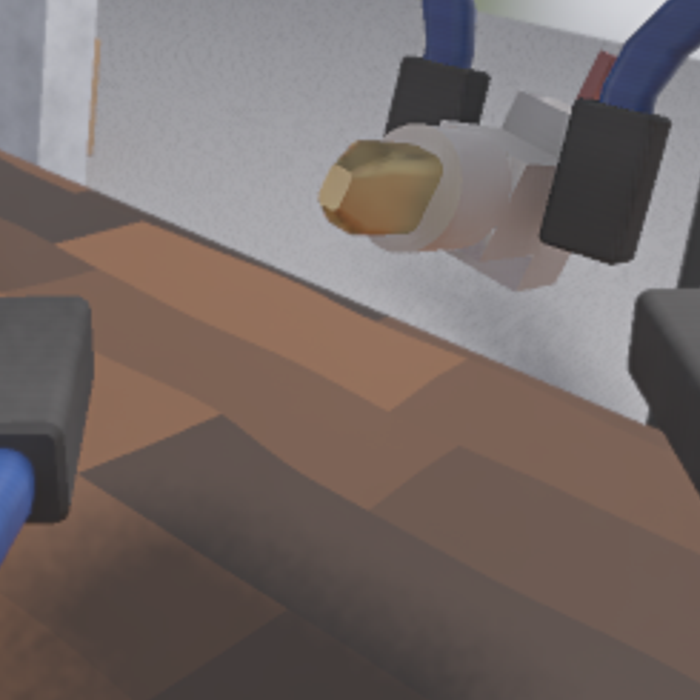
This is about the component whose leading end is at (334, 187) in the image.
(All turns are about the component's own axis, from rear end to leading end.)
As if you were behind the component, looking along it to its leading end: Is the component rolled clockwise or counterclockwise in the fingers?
counterclockwise

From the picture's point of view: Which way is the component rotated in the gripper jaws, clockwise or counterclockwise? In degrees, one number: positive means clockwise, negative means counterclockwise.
11

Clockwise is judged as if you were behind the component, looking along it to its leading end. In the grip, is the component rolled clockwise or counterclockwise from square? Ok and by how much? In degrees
counterclockwise, 11°

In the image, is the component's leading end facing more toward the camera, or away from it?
toward
